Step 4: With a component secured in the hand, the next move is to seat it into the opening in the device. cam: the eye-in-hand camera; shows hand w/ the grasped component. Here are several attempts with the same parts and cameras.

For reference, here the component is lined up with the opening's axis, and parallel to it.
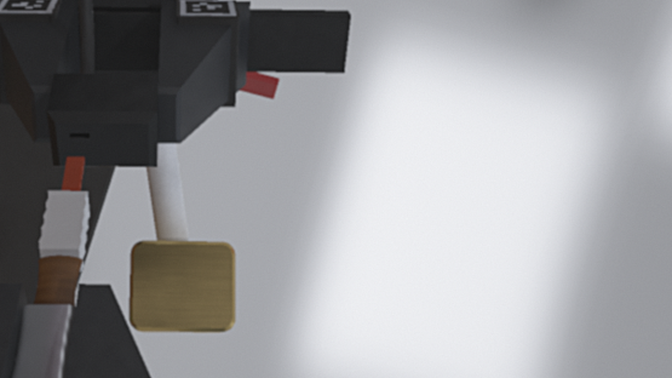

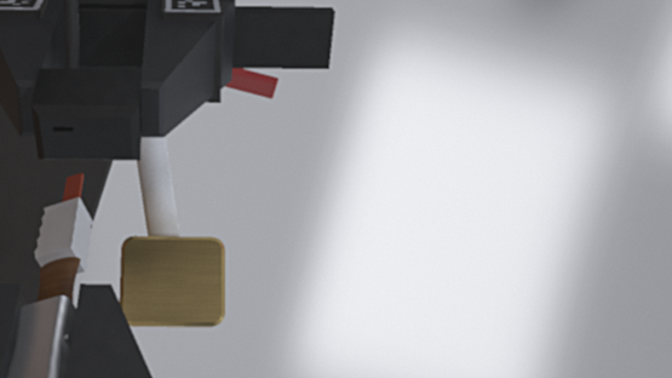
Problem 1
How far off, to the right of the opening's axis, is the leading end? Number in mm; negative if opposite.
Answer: 4
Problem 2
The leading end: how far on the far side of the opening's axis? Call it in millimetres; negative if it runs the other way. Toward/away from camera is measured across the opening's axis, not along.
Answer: 3
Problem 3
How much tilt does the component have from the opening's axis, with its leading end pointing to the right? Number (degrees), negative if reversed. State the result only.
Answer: 1
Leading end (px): (75, 176)
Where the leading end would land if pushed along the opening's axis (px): (80, 143)
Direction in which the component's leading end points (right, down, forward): [-0.02, -0.56, 0.83]

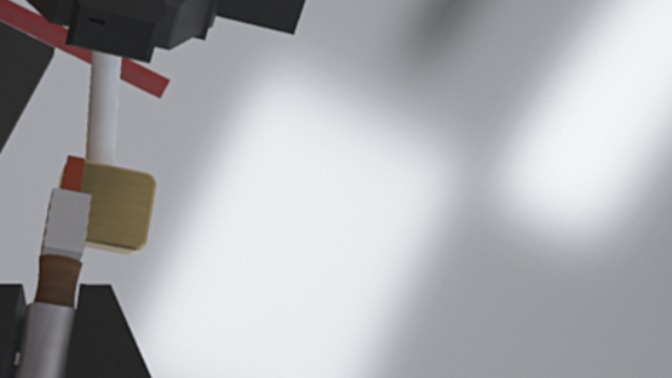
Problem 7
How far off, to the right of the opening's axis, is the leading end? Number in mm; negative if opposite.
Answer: 0
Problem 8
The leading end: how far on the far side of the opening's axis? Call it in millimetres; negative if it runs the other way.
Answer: 0
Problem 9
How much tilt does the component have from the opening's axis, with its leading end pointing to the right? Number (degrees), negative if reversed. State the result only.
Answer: 0
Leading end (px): (76, 157)
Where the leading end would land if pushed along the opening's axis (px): (96, 21)
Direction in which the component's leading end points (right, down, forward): [-0.01, -0.66, 0.75]

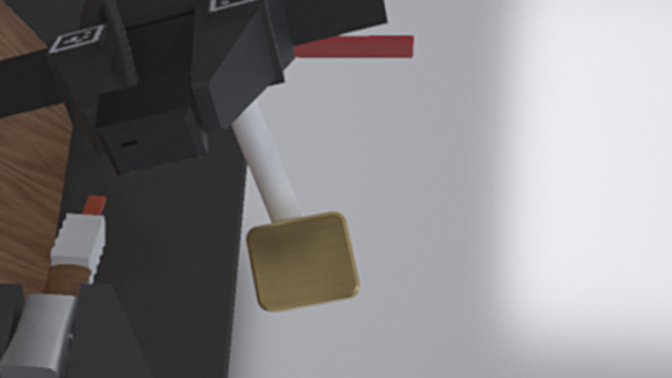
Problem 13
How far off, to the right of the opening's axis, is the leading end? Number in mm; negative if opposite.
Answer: -6
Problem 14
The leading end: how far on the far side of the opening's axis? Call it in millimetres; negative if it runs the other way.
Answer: -2
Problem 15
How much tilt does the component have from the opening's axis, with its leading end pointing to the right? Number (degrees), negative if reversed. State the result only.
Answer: 7
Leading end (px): (97, 197)
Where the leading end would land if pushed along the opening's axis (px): (104, 135)
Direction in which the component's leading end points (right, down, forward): [0.07, -0.43, 0.90]

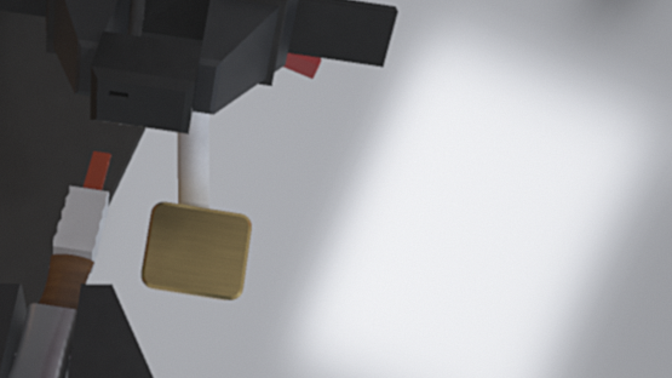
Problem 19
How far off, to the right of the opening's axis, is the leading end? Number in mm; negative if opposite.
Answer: 0
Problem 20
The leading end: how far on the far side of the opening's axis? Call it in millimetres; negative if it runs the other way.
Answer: 0
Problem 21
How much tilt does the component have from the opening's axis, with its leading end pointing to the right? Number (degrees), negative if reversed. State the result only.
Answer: 0
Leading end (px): (102, 153)
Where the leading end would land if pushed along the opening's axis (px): (118, 95)
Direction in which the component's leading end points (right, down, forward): [0.11, -0.68, 0.72]

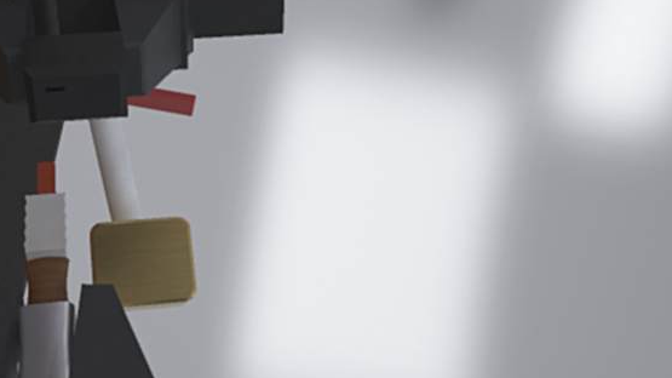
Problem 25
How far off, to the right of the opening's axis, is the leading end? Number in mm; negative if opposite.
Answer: -2
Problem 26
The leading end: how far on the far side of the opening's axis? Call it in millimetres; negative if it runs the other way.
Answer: 3
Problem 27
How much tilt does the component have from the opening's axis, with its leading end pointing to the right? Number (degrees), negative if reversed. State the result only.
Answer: 0
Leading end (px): (46, 163)
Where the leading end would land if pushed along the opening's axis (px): (46, 99)
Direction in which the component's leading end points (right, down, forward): [-0.14, -0.63, 0.76]

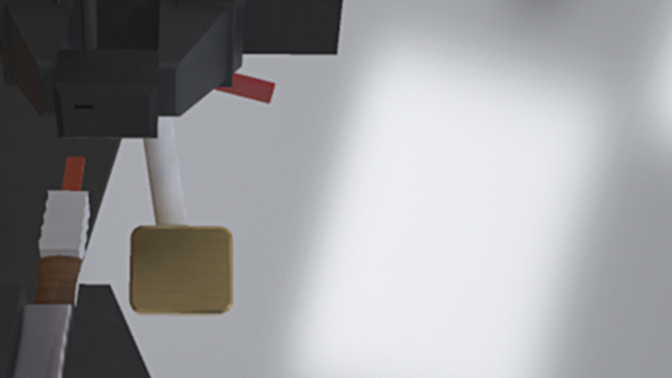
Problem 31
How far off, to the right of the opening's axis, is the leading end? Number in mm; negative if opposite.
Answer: 0
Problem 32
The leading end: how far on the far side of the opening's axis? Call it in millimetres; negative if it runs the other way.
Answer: 0
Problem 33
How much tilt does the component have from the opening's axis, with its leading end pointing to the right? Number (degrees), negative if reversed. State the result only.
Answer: 0
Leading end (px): (75, 158)
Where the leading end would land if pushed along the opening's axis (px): (83, 107)
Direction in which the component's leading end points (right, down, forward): [-0.01, -0.66, 0.75]

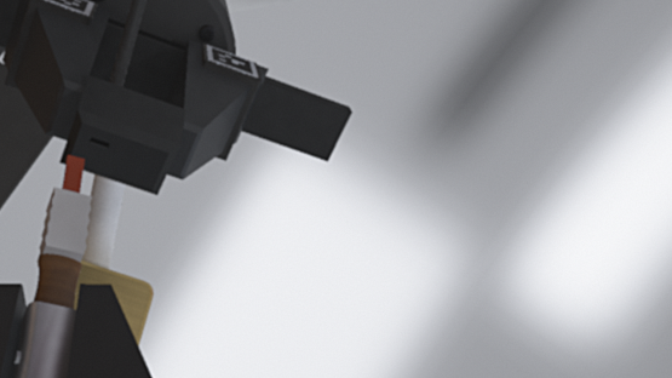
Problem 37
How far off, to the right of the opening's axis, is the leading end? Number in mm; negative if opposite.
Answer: -4
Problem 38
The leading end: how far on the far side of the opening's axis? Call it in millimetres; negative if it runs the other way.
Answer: 0
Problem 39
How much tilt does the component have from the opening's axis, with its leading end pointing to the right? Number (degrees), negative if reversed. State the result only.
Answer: -6
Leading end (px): (75, 158)
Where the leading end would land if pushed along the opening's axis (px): (82, 137)
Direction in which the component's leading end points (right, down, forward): [-0.01, -0.66, 0.75]
